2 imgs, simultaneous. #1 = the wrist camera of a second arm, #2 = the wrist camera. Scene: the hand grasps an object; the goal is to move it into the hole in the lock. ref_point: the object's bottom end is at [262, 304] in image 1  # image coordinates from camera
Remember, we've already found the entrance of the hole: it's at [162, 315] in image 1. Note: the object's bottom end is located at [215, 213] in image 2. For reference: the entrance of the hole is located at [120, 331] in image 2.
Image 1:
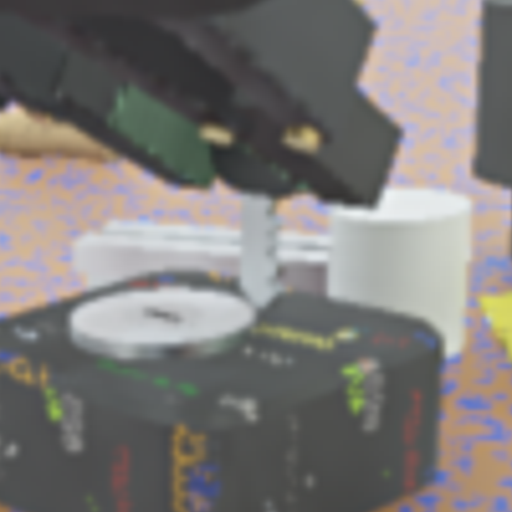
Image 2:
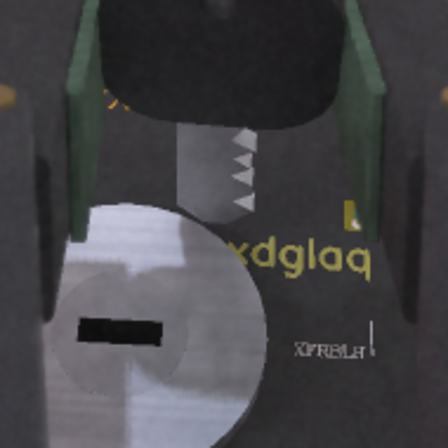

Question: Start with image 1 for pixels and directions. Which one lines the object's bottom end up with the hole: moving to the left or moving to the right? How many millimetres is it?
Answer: left, 17 mm

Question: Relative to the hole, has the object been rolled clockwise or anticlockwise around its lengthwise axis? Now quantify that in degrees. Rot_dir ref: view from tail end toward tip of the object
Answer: clockwise, 3°

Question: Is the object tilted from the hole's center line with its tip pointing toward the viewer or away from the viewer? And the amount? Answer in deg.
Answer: toward, 2°

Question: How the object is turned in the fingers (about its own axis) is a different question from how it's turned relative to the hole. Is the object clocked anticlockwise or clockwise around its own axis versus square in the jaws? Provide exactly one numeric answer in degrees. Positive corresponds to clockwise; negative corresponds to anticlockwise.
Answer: 6

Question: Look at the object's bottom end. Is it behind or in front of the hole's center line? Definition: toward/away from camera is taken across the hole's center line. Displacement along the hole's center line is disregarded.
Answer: behind

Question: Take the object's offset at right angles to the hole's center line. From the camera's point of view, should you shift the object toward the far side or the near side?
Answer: The near side
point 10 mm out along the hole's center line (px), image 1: [161, 258]
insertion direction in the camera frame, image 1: [0.06, 0.91, 0.41]
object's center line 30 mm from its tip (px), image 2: [220, 43]
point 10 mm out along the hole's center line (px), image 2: [118, 286]
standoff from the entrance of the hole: 0 mm
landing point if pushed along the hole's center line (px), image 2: [215, 214]
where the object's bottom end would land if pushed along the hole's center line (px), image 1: [262, 305]

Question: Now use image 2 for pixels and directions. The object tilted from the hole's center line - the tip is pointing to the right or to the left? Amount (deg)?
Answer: right, 1°
